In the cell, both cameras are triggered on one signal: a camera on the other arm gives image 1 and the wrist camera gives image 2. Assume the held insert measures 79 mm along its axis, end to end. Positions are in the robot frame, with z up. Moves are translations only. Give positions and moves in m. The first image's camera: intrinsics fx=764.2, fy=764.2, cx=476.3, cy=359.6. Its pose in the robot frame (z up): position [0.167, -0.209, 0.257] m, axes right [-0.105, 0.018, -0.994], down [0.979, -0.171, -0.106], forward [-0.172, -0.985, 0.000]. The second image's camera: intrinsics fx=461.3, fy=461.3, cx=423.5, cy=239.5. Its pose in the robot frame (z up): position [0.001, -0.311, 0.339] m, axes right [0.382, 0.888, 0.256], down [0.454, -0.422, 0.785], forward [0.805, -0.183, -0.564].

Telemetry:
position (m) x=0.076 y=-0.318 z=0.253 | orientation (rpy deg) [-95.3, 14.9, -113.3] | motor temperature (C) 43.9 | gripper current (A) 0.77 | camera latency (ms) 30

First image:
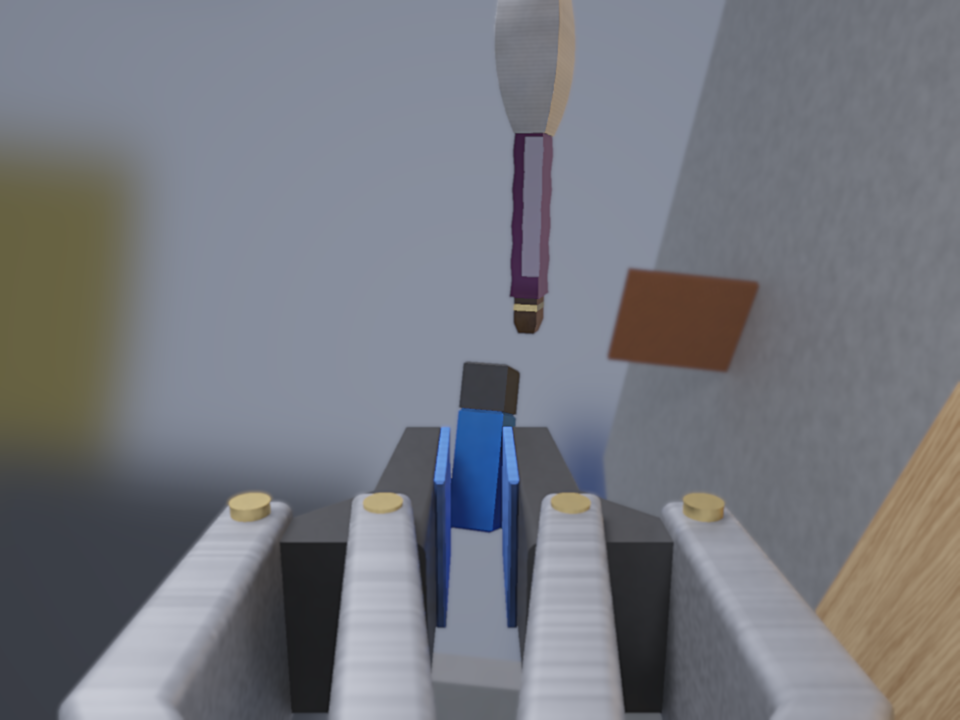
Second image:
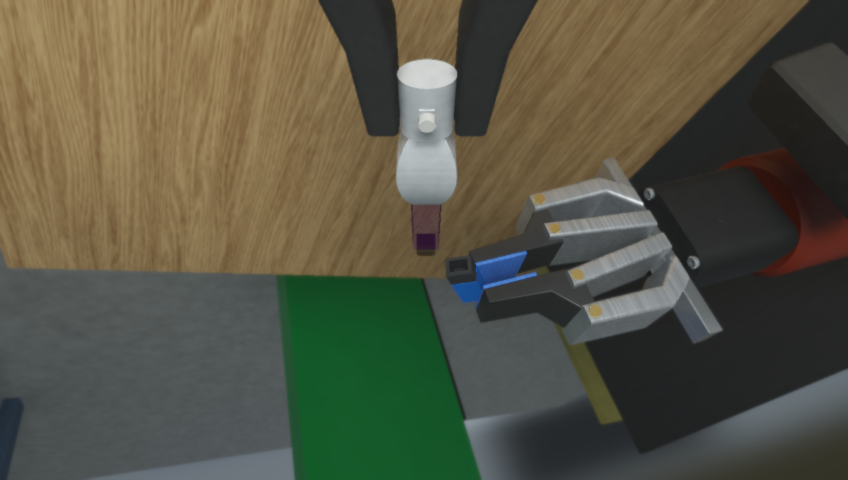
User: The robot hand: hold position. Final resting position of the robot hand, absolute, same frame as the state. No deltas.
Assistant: x=0.076 y=-0.318 z=0.253
